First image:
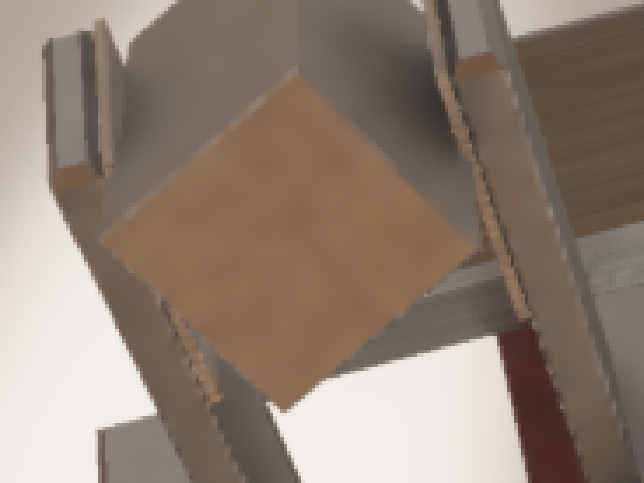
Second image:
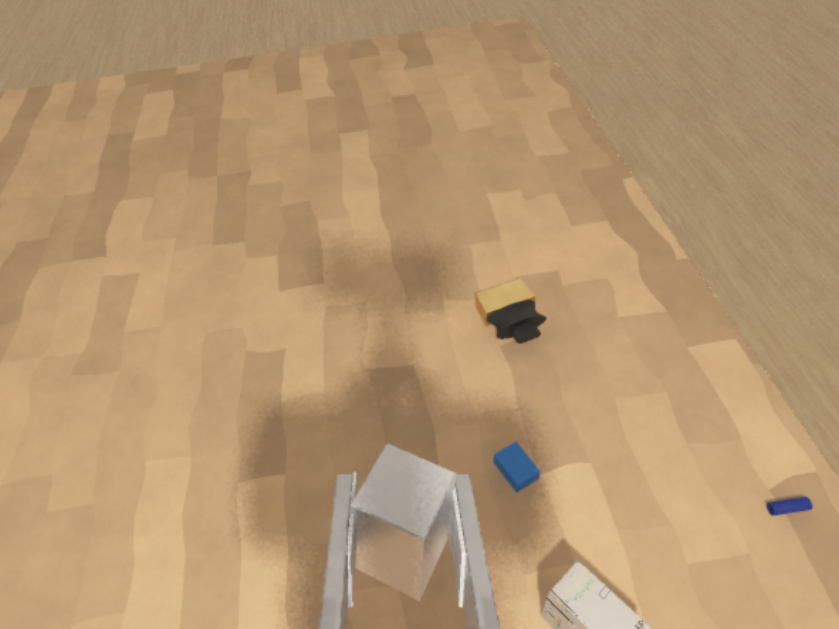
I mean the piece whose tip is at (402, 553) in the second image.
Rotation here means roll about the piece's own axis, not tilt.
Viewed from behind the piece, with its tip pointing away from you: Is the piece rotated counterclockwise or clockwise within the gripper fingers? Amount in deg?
clockwise, 27°

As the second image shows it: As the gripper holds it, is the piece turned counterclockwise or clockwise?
clockwise

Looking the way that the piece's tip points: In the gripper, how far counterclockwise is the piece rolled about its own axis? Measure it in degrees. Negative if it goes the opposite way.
-27

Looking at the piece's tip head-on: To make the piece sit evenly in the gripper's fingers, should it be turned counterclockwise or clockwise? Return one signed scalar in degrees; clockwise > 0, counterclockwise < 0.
27
